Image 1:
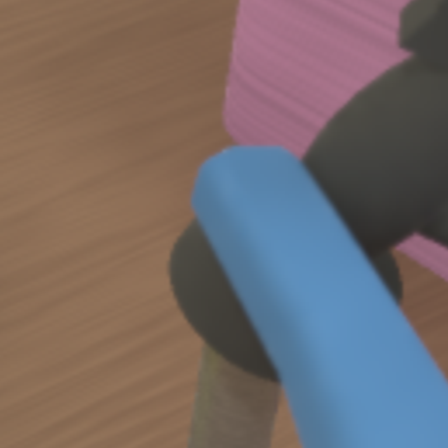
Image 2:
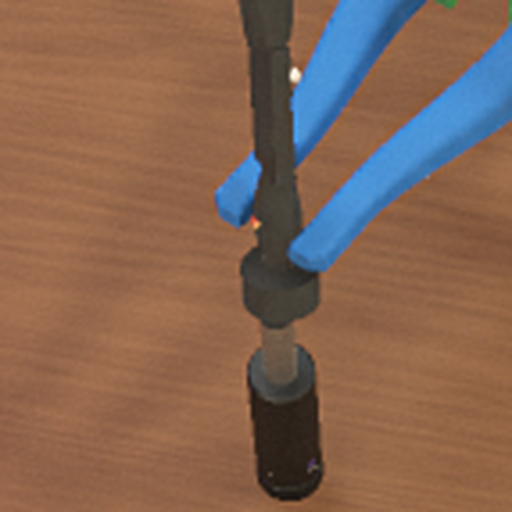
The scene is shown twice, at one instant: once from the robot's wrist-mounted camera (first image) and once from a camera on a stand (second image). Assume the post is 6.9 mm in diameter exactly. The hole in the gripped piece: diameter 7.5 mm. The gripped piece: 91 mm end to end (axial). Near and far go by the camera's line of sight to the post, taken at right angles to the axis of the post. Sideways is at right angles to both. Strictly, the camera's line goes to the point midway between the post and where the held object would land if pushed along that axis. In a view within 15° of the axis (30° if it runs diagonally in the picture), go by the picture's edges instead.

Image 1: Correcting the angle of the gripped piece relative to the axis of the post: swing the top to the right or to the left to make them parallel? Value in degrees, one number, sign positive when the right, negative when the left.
-19.6

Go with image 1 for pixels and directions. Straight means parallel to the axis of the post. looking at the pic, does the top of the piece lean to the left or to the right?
right

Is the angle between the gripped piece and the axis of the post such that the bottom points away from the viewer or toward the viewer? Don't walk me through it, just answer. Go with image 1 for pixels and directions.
away

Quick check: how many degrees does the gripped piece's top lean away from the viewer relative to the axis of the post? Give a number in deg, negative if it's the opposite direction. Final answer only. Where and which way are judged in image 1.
-9.0

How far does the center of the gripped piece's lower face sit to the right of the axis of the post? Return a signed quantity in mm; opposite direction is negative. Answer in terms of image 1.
0.2

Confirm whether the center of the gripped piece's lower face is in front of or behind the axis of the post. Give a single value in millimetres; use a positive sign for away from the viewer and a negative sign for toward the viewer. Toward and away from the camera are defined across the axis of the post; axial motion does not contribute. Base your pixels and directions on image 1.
-1.5

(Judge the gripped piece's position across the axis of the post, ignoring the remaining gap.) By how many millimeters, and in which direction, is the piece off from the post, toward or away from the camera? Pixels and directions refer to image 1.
1.5 mm toward the camera
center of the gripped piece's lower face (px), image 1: x=256, y=299
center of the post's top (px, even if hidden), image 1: x=248, y=329
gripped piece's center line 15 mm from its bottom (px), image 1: x=347, y=202
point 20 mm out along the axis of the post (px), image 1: x=280, y=148
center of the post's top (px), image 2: x=276, y=314
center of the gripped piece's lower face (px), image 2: x=281, y=298
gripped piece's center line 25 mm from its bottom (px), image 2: x=276, y=198
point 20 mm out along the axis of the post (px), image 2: x=271, y=264
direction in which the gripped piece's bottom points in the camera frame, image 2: [0.05, 0.80, 0.60]
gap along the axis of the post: 5.0 mm
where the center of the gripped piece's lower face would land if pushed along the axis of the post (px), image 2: x=282, y=310
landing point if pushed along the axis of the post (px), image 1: x=248, y=342
